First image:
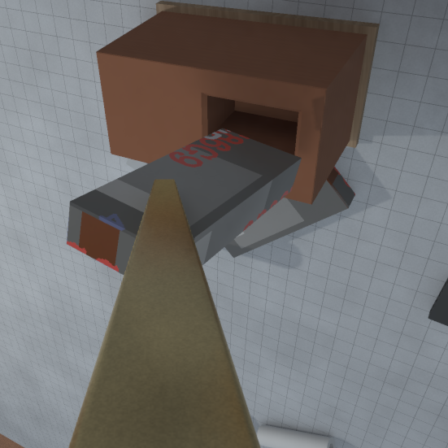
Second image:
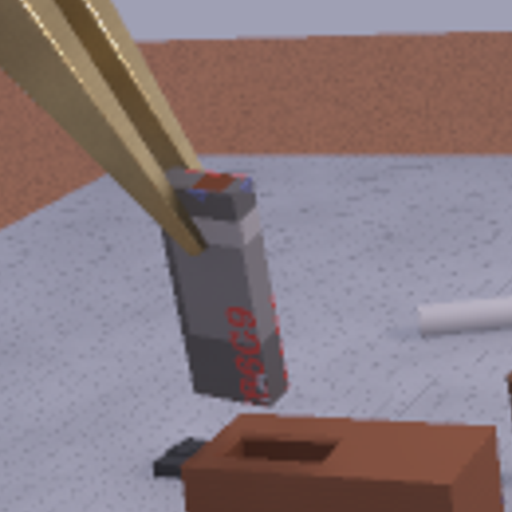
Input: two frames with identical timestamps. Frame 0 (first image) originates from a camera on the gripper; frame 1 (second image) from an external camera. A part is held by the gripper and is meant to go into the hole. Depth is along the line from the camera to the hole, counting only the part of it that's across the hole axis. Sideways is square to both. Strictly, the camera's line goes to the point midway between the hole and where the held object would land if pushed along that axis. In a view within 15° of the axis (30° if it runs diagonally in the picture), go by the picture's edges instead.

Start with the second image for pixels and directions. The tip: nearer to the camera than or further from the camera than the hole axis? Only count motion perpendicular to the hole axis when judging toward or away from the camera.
Further
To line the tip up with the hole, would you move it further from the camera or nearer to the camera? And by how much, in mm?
Nearer, 5 mm
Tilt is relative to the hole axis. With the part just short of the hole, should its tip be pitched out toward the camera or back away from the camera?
Out toward the camera
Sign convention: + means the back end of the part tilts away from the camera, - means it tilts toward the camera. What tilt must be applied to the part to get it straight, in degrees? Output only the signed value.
+13
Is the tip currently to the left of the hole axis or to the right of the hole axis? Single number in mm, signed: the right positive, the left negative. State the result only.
-11
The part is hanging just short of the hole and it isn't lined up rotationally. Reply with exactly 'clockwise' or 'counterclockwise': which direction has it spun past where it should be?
clockwise
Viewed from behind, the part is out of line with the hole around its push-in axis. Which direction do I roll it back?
Counterclockwise
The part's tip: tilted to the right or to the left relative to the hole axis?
Right
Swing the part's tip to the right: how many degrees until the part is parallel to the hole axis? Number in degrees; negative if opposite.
-3
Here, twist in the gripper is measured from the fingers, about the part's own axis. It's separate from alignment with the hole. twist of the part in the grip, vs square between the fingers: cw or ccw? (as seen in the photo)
cw
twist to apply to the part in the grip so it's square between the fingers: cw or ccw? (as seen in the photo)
ccw
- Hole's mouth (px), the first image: (248, 128)
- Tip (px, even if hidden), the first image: (257, 158)
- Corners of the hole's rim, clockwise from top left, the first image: (205, 97), (297, 114), (292, 159), (205, 140)
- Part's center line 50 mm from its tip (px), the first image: (186, 203)
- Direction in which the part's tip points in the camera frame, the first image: [0.54, -0.37, 0.76]
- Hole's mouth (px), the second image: (279, 446)
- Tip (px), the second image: (242, 391)
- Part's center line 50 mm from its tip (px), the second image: (218, 269)
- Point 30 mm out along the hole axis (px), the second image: (269, 366)
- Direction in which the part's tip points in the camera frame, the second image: [0.14, 0.86, 0.48]
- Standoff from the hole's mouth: 20 mm
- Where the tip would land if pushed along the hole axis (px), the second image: (248, 445)
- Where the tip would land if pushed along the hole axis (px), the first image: (277, 133)
